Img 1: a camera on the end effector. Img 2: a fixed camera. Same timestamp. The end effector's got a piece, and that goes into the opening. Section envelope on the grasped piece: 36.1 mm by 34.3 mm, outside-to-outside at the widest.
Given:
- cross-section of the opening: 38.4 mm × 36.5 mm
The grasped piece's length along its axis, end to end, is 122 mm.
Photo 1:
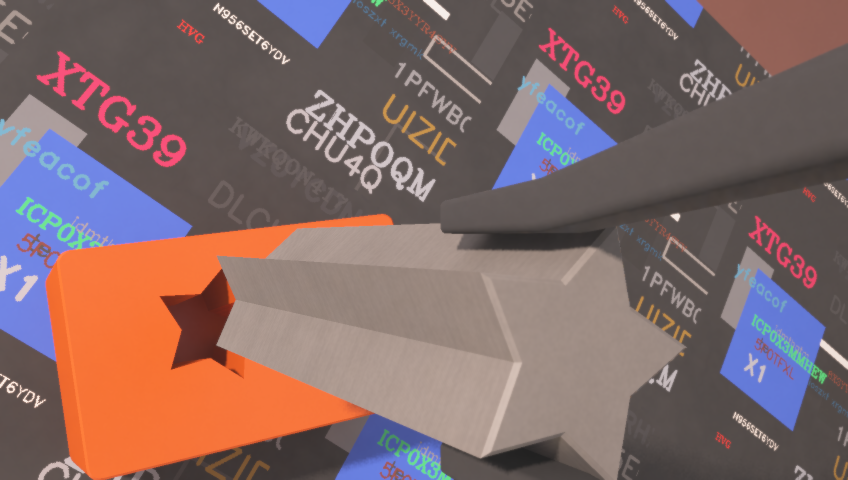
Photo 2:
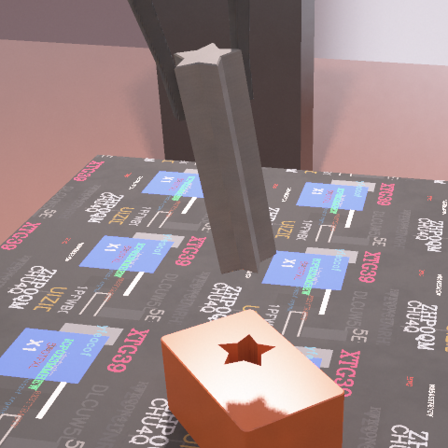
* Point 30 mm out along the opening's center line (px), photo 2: (244,310)
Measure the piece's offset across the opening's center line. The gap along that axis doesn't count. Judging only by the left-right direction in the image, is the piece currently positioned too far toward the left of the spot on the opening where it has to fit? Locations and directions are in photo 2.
No
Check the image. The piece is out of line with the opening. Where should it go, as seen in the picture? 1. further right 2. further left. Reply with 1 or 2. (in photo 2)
2
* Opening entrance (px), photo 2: (245,350)
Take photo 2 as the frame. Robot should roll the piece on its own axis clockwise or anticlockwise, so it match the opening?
anticlockwise
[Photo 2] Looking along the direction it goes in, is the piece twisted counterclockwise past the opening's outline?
No.
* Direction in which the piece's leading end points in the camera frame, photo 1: [-0.48, 0.00, 0.88]
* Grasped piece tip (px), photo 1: (274,298)
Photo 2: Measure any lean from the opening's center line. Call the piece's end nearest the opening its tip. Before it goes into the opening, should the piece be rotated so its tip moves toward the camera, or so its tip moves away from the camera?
It should be rotated so its tip moves toward the camera.
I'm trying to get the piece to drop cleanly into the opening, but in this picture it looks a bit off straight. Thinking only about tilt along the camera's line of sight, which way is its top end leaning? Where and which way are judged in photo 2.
Toward the camera
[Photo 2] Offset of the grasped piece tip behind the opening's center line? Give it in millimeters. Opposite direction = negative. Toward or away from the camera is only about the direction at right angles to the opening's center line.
1
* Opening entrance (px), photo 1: (215,324)
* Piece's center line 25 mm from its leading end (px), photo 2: (238,223)
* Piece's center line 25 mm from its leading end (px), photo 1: (309,304)
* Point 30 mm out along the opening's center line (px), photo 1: (240,317)
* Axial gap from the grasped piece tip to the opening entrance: 65 mm
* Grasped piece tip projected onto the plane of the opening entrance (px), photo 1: (214,316)
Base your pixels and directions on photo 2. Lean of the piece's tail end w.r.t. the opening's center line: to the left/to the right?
Left
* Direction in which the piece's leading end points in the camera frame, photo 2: [0.11, 0.77, 0.63]
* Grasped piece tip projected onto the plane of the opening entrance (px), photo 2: (249,349)
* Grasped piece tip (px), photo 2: (245,260)
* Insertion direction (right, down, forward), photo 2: [-0.02, 0.82, 0.57]
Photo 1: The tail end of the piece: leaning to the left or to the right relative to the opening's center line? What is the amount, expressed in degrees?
2 degrees right
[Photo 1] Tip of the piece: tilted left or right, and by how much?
Left by 2°
